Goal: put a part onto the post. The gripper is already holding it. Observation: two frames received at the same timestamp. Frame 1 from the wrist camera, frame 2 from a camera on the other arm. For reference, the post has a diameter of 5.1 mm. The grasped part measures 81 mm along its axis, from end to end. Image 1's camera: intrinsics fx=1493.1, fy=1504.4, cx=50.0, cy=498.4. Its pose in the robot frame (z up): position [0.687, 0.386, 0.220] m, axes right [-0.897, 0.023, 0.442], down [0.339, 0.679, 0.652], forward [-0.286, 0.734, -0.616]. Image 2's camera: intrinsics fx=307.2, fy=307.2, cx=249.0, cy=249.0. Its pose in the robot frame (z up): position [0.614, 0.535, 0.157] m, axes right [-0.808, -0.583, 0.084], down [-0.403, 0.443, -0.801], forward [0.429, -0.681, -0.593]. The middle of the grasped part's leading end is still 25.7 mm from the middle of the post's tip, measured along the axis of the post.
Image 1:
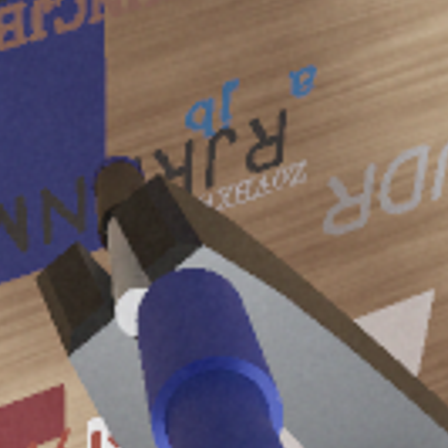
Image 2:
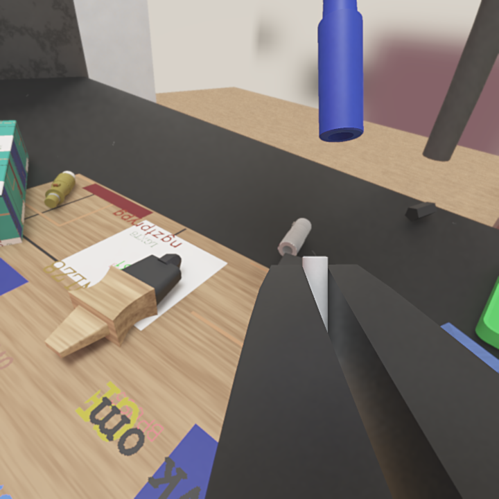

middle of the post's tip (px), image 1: [140, 312]
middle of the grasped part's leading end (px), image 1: [190, 320]
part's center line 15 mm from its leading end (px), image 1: [206, 380]
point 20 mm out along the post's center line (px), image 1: [150, 371]
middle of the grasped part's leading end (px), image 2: [340, 136]
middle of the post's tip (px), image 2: [314, 257]
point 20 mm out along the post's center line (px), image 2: [314, 160]
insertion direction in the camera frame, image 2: [0.01, 1.00, 0.02]
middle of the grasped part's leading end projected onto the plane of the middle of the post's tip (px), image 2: [341, 256]
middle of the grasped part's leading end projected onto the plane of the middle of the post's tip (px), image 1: [171, 251]
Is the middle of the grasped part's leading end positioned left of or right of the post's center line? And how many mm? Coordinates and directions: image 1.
2.9 mm right
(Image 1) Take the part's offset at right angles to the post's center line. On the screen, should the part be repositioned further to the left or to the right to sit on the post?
It should be repositioned further to the left.
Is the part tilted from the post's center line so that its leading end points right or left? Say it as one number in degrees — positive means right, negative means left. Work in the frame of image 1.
0
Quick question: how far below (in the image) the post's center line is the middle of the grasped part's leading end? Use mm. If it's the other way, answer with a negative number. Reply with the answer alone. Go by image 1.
-6.2
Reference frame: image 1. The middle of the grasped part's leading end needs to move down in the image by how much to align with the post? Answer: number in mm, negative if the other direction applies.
6.2
